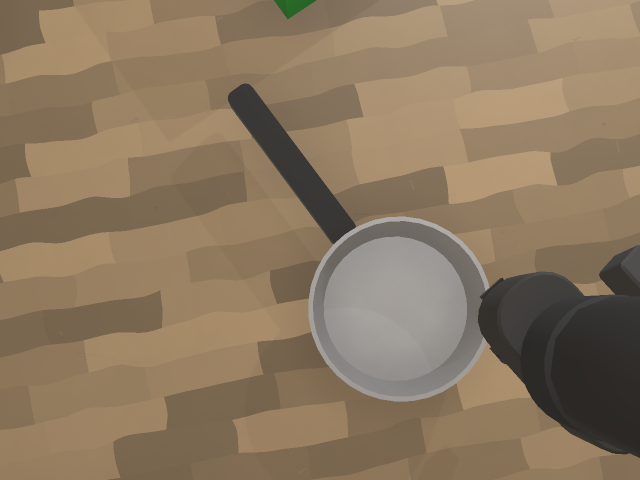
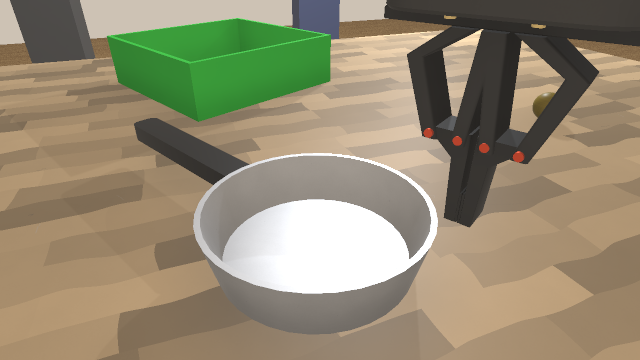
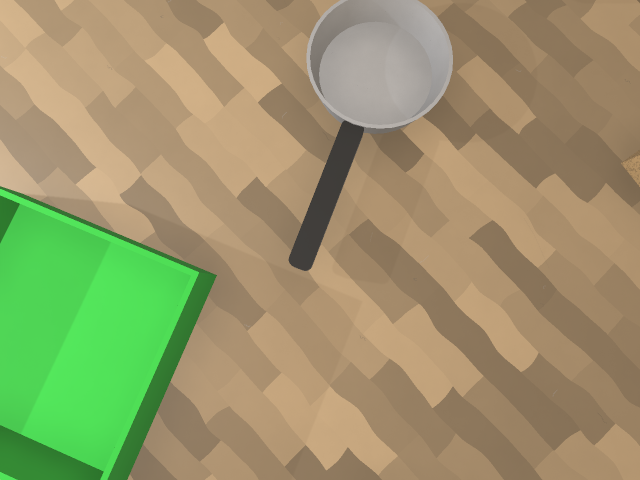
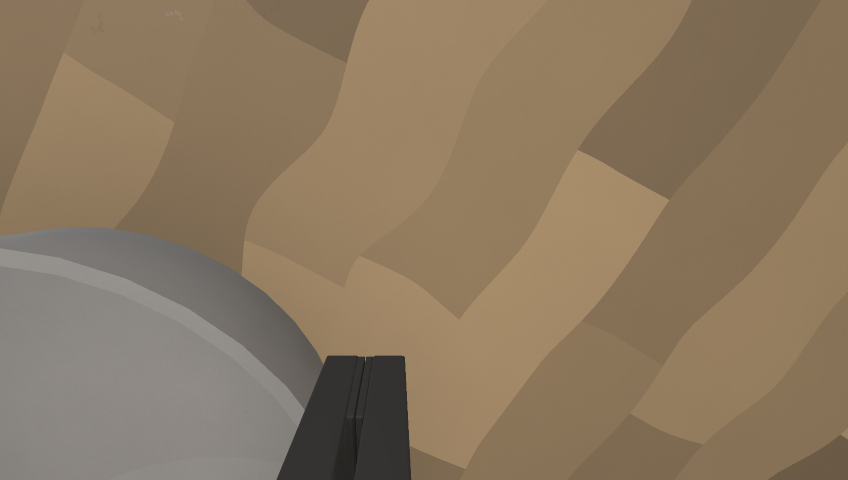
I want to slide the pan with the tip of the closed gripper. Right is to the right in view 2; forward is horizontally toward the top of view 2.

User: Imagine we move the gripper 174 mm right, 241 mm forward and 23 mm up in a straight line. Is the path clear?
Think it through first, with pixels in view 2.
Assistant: Path of the gripper's tip: (463, 214) to (564, 61)
Height above the table: 40 mm to 63 mm
Nothing is in the way.
Answer: Yes
